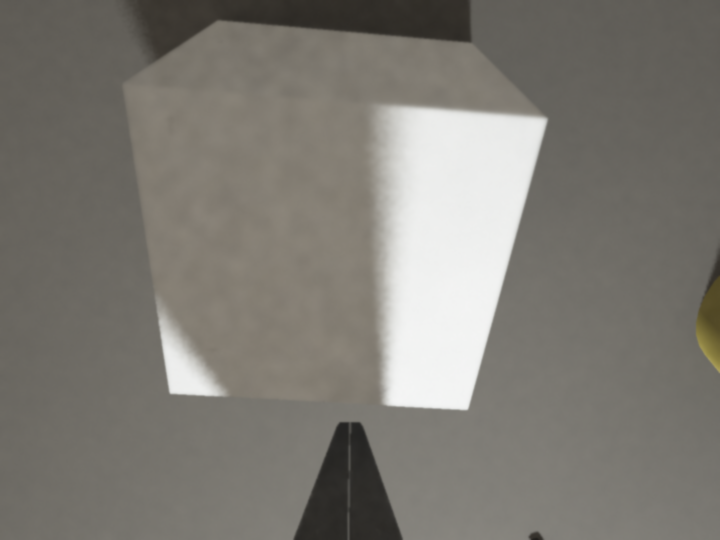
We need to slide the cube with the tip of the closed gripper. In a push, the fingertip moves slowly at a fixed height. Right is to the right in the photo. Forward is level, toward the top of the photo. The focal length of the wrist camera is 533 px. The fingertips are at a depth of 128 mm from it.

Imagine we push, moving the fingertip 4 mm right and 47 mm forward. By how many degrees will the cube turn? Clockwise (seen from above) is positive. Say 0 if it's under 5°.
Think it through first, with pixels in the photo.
The push goes from (349, 428) to (370, 264).
In the photo, it goes mostly up.
The center of mass is at (334, 202). Projected to the push's height, it's at (332, 221).
The push's line passes right of the center of mass.
Pushing up, right of the center of mass, turns it counterclockwise.
Answer: -7
